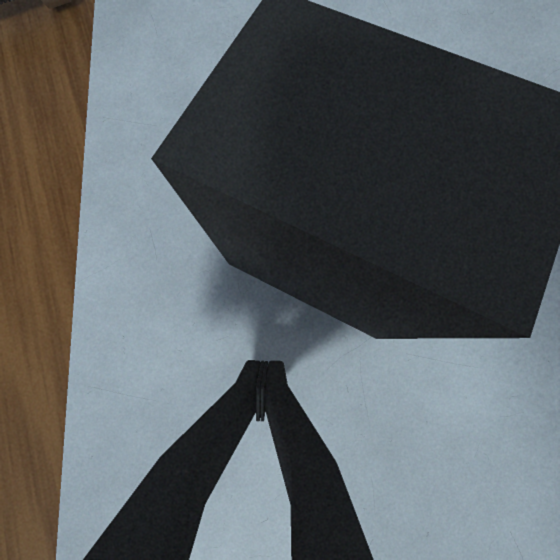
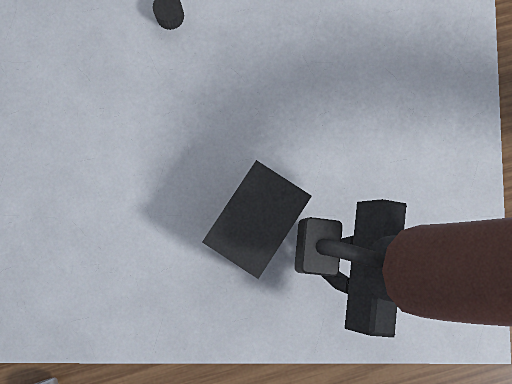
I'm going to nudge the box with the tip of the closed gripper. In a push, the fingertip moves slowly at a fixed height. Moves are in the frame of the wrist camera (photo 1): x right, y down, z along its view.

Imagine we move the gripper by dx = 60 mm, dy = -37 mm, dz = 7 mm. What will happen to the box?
It slides, and turns counterclockwise by about 25° (seen from above).

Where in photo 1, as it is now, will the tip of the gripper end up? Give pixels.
(374, 303)

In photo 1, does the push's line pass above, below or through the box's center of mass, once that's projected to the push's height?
Below it

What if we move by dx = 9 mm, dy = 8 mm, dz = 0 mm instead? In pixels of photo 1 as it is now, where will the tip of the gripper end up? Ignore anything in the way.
(281, 389)
